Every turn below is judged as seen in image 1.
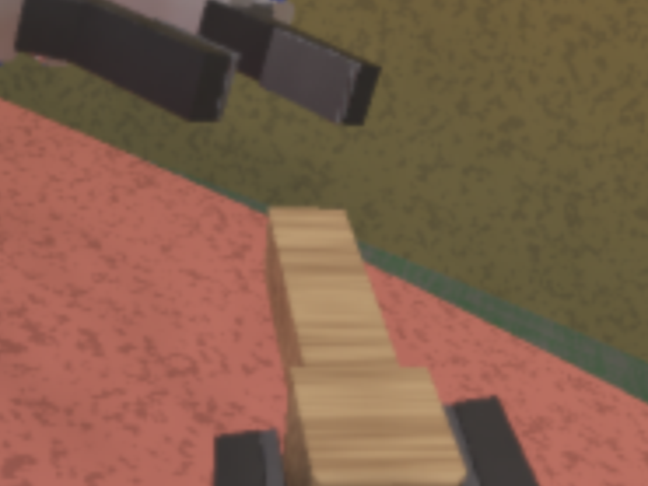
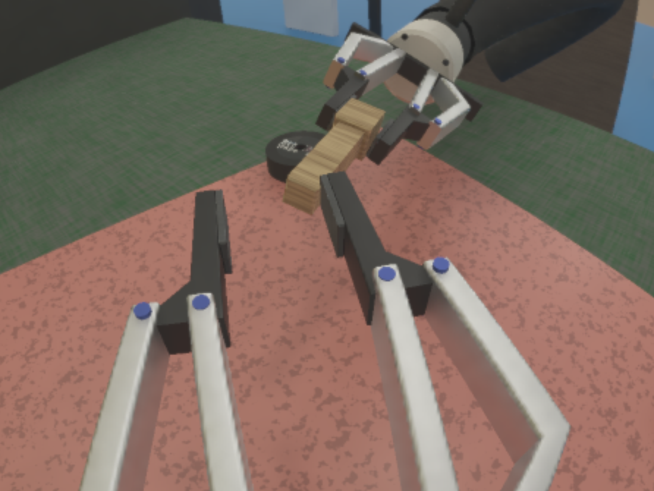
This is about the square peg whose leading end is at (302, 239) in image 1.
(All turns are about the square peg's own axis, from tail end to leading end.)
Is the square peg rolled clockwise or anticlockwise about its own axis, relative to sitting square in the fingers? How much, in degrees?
11° clockwise

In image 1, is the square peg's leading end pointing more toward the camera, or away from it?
away
